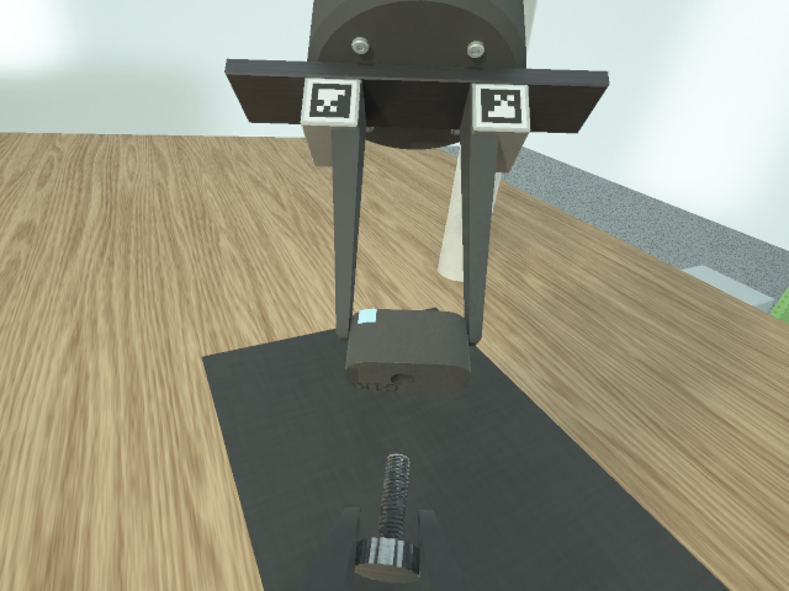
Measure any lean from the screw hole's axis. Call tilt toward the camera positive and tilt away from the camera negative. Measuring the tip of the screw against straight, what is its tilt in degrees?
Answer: -5.9°

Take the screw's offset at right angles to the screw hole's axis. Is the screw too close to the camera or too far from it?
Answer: Too far

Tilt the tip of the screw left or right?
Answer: Left

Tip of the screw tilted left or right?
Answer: Right
